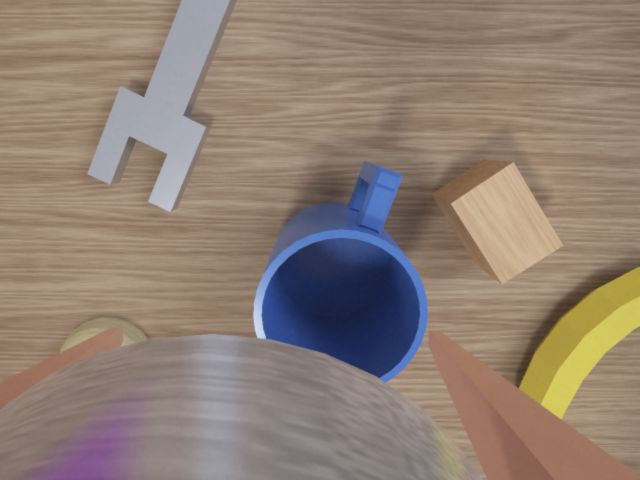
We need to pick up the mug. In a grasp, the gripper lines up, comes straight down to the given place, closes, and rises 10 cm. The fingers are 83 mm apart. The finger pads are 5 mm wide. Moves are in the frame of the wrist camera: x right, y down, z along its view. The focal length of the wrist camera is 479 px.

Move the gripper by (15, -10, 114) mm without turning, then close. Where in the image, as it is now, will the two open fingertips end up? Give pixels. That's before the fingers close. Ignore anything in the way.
(245, 271) and (407, 273)

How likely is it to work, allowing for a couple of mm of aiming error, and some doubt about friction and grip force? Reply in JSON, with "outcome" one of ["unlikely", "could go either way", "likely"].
{"outcome": "could go either way"}

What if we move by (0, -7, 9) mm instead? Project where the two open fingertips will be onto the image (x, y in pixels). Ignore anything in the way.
(135, 303) and (421, 306)

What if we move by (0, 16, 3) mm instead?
(126, 390) and (426, 393)

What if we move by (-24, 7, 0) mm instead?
(32, 360) and (339, 363)

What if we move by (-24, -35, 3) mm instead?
(40, 205) and (339, 209)
